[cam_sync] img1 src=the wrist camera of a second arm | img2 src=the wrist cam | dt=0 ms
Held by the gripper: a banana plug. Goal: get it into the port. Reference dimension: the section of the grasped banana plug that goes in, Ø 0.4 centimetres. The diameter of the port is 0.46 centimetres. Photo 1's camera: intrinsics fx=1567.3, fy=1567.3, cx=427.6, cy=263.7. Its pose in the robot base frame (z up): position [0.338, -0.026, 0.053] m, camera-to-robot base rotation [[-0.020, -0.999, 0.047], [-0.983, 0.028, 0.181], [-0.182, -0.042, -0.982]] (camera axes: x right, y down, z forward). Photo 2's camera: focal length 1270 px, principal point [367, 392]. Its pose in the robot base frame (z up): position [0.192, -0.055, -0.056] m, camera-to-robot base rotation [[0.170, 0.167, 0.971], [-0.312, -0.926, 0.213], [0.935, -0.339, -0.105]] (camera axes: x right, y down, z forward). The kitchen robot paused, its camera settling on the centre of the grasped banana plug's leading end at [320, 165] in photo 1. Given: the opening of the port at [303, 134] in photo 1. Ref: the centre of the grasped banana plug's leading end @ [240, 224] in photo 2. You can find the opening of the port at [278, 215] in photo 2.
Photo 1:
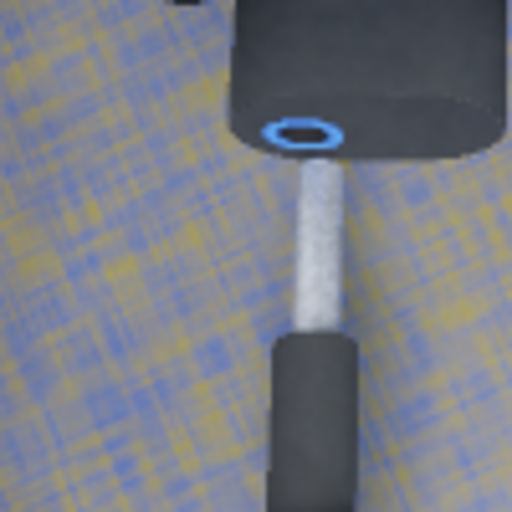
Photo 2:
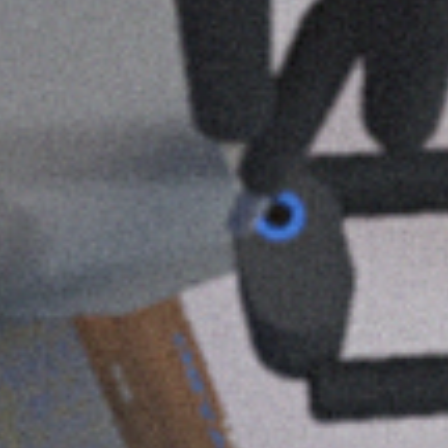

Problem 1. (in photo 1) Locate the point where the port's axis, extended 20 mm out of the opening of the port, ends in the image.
[291, 360]

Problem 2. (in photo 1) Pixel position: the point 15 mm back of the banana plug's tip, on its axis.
[316, 315]

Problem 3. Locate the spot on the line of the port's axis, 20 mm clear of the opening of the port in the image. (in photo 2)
[278, 152]

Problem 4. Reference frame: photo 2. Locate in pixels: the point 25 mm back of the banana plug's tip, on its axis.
[276, 149]

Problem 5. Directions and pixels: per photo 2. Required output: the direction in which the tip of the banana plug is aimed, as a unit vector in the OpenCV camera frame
[-0.26, 0.23, 0.94]

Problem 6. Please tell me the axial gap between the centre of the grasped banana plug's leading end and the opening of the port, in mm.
1

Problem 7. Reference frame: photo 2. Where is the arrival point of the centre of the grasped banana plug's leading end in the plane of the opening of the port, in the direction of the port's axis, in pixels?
[240, 226]

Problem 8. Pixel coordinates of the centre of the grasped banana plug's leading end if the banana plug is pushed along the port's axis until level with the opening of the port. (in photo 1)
[320, 157]

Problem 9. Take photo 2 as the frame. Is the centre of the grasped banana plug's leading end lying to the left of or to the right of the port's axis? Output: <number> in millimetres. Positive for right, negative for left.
-5

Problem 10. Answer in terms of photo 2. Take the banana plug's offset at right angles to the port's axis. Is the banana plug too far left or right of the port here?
left

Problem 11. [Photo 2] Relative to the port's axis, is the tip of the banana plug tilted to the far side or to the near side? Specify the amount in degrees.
1° to the far side

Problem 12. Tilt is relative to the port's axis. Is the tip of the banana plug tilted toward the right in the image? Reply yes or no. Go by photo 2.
no

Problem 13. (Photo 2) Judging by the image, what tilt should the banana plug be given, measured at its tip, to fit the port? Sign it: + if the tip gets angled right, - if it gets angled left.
11°
